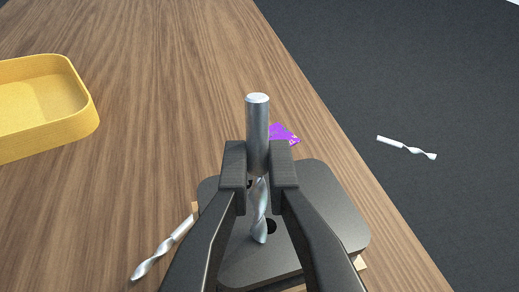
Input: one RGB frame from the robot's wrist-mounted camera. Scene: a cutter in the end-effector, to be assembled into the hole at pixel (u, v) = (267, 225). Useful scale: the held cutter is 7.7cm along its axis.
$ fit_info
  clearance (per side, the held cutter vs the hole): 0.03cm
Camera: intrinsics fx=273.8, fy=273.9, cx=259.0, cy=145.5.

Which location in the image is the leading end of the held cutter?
(258, 237)
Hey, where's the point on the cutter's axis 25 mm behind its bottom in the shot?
(258, 201)
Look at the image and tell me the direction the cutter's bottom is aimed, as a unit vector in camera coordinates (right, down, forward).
[0.01, 0.85, 0.52]
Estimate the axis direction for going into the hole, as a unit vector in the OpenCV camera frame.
[-0.11, 0.71, 0.70]
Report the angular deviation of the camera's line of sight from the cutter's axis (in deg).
40
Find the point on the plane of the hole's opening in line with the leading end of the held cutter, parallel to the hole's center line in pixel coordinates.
(258, 238)
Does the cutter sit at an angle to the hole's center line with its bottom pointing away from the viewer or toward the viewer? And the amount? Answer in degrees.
11 degrees toward
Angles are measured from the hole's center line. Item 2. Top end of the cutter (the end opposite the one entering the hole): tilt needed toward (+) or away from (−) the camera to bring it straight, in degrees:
11°
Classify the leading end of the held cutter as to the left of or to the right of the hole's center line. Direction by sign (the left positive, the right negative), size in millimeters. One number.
3
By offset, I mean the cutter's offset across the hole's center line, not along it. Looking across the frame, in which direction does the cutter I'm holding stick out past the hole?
To the left.
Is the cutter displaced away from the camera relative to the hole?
No
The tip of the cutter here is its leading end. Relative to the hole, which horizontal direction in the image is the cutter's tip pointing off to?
Right
